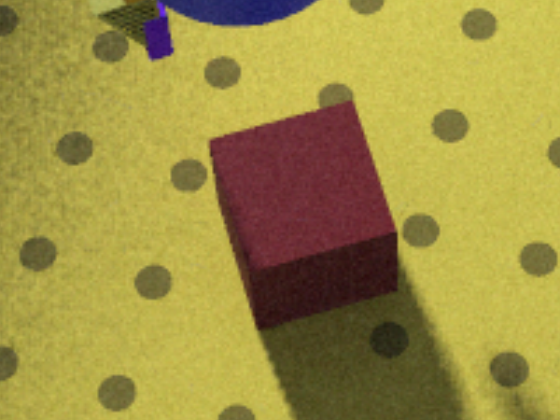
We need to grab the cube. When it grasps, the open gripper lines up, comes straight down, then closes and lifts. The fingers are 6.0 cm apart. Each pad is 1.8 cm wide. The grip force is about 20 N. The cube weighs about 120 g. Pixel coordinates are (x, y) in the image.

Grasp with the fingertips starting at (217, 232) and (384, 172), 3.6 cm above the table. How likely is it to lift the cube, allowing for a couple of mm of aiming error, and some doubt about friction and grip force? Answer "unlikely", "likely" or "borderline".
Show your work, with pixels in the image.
Way in: clear.
The fingers overlap it by 1.5 cm from their tips.
Width at the pads: 5.1 cm
Once gripped, the pads press on it about 5° from head-on.
Weight: about 120 g
Center of mass: (304, 216), 0.1 cm horizontally from the middle of where it's gripped
The pads can hold that.
Answer: likely
